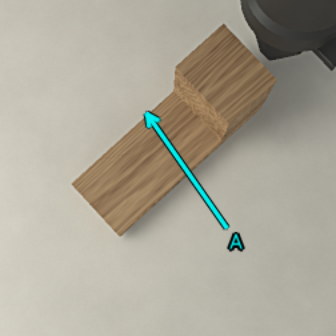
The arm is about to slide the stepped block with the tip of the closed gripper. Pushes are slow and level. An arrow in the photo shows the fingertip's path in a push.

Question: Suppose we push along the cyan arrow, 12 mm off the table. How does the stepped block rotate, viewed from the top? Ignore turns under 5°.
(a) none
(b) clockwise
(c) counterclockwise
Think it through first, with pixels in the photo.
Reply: The push goes from (226, 227) to (147, 114).
In the photo, it goes mostly up.
The center of mass is at (193, 117). Projected to the push's height, it's at (192, 121).
The push's line passes left of the center of mass.
Pushing up, left of the center of mass, turns it clockwise.
Answer: b
